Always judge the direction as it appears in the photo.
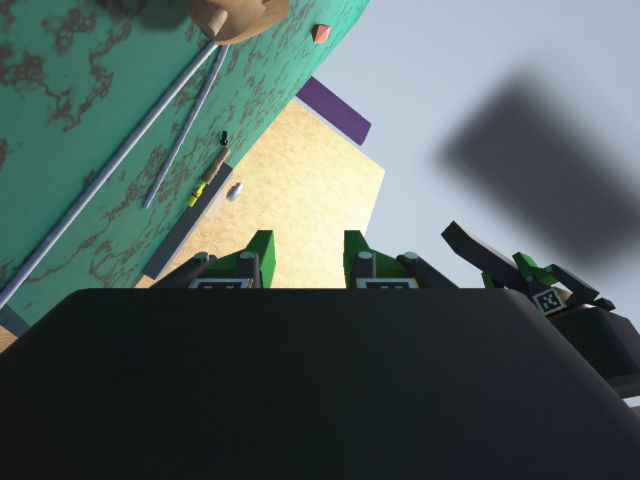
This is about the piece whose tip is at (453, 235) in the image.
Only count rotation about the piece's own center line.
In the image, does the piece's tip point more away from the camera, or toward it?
toward
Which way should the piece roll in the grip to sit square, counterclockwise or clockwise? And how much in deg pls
clockwise, 20°
